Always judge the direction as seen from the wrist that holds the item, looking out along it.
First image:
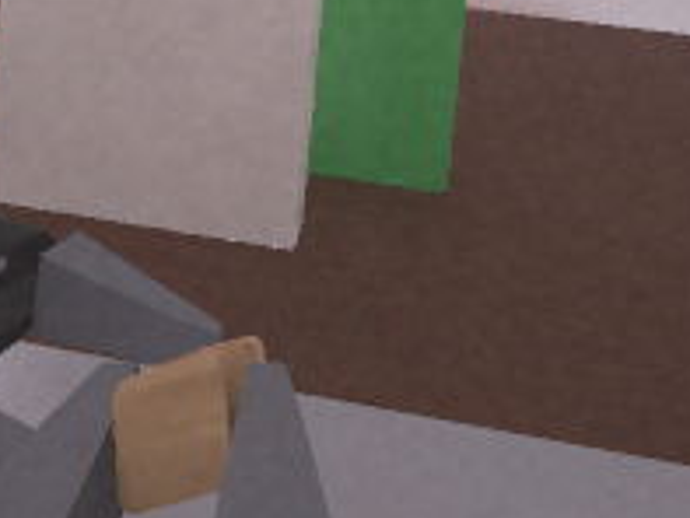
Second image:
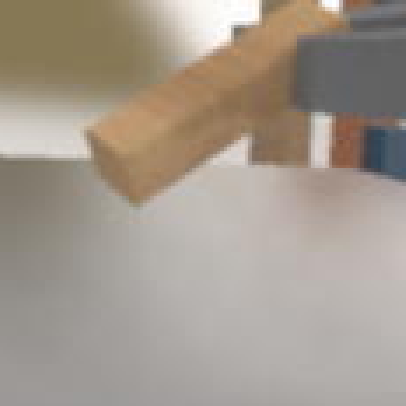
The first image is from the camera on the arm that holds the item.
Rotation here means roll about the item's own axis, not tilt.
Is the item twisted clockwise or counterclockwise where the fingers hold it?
counterclockwise
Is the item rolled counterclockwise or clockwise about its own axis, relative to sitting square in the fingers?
counterclockwise
